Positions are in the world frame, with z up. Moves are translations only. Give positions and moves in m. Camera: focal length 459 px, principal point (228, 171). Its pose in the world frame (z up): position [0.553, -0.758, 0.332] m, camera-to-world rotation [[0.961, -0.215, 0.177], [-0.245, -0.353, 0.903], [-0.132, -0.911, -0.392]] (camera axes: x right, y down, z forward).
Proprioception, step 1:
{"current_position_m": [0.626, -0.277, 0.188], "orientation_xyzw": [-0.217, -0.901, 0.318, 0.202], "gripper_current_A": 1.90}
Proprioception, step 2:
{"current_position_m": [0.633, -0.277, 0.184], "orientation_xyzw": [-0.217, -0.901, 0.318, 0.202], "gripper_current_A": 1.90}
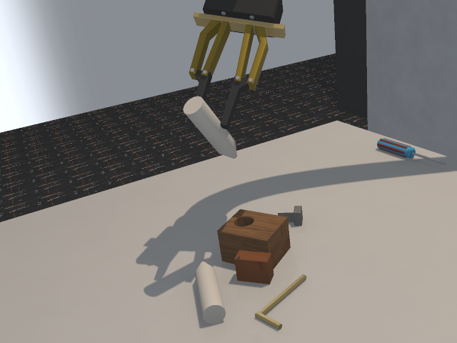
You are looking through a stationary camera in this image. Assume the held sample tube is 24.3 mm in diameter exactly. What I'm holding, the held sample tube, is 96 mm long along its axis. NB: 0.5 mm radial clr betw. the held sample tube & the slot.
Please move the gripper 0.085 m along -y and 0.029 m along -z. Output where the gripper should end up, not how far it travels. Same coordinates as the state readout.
[0.633, -0.362, 0.155]
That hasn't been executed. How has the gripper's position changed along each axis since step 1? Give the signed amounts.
[0.007, 0.000, -0.004]
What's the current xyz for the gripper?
[0.633, -0.277, 0.184]
